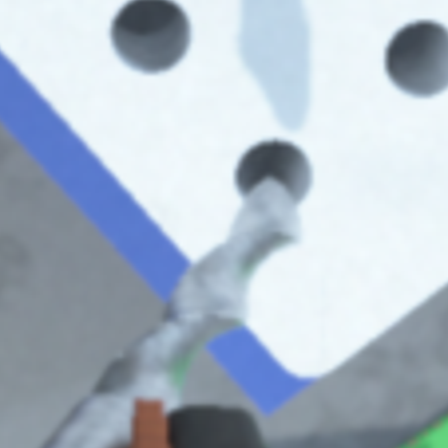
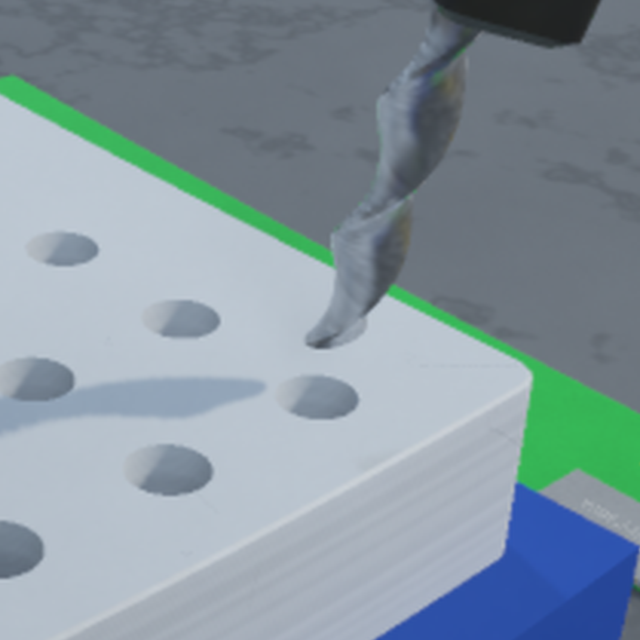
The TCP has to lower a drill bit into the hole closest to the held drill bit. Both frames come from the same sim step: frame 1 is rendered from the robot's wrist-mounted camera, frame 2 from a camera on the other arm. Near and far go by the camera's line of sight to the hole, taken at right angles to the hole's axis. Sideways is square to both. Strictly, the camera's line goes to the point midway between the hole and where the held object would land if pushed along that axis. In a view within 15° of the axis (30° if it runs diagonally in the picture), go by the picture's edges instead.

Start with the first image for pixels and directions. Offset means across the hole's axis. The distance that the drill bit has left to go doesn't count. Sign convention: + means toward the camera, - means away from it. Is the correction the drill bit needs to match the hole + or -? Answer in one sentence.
The correction is +.
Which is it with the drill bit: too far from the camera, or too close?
Too far from the camera, 1.0 mm.
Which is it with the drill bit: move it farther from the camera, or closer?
Move it closer to the camera, 1.0 mm.
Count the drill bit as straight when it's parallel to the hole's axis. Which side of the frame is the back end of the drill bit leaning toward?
Left
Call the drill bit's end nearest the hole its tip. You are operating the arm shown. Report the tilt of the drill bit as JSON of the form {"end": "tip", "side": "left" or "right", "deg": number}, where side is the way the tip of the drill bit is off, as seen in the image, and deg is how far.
{"end": "tip", "side": "right", "deg": 24}
